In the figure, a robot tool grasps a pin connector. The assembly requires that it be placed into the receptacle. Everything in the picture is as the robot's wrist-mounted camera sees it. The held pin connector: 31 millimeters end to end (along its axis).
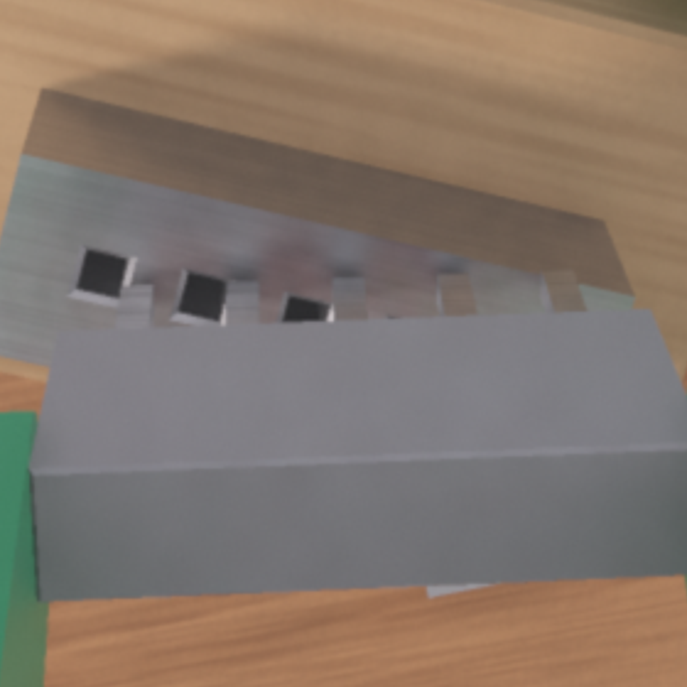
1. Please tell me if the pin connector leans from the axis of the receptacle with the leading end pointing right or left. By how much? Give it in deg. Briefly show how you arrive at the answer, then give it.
Leading end at (348, 291)
30 mm back along its center line: (370, 518)
If it were straight, that would be at (370, 518)
The difference has a component of 0.0 px right
At about 16.37 px/mm, that's 0.0 / 16.37 = 0.0 mm
Its tail end leans asin(0.0 / 30) = 0° that way
Final answer: 0°
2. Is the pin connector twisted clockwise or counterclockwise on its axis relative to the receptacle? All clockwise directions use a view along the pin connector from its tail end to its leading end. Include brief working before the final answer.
Across its leading end, its midline runs from (122, 300) to (572, 283)
Matched to the receptacle, that would run from (128, 241) to (563, 341)
So it's rolled about 16° counterclockwise
Final answer: counterclockwise
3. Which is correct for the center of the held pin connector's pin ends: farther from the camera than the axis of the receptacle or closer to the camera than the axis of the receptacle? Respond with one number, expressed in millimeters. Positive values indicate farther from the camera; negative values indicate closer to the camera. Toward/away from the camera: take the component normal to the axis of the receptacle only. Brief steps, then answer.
Leading end at (348, 291), receptacle at (304, 323)
Gap along the axis ≈ 1.0 mm
Pushed straight in, it lands at (347, 285)
Its miss has a component of 34.4 px closer to the camera
Scale that way ≈ 12.03 px/mm
Offset = 34.4 / 12.03 = 2.9 mm
Final answer: -2.9
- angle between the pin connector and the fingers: 23°
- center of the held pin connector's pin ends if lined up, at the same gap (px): (305, 329)
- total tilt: 0°
